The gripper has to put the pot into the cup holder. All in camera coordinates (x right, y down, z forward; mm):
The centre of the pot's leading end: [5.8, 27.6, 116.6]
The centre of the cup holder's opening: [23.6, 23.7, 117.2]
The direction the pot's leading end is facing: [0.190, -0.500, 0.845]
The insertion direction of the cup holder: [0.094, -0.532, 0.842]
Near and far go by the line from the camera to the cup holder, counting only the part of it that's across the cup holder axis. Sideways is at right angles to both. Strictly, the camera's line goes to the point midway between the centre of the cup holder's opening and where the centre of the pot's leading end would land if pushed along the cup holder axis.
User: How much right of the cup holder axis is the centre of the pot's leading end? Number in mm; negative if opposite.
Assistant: -18
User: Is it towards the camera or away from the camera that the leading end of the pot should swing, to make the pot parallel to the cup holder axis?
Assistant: towards
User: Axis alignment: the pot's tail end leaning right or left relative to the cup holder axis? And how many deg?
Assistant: 5° left
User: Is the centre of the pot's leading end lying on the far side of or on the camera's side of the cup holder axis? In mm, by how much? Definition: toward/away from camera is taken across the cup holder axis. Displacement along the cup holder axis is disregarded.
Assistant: 2 mm to the far side
